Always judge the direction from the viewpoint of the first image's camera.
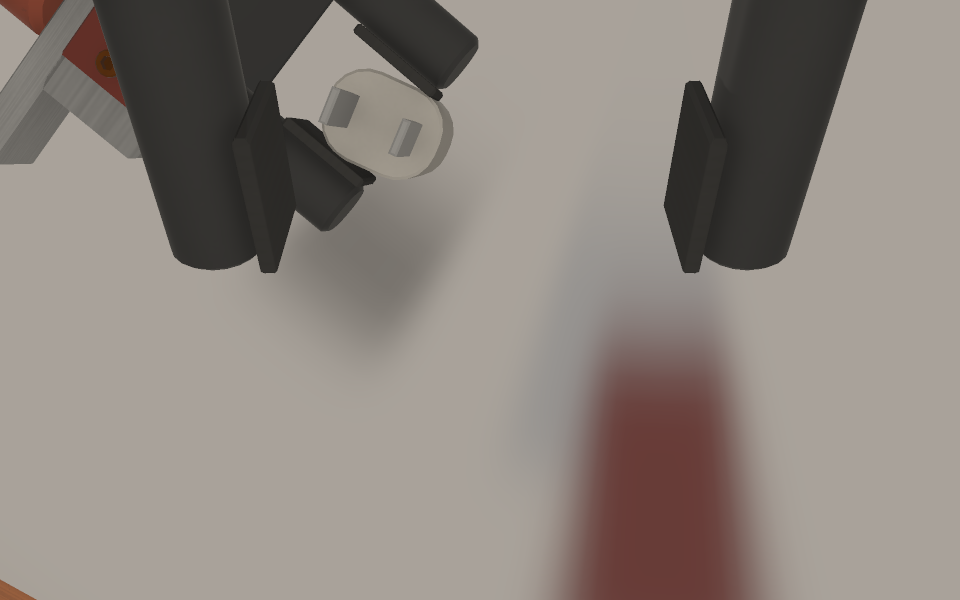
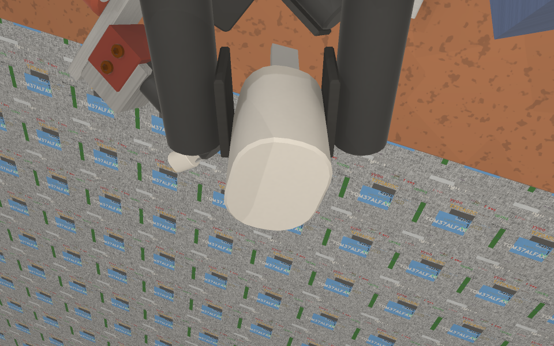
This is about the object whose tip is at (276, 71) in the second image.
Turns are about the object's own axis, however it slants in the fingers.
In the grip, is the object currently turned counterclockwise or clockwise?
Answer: counterclockwise

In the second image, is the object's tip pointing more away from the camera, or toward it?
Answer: away

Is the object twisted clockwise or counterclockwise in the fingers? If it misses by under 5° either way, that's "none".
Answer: counterclockwise
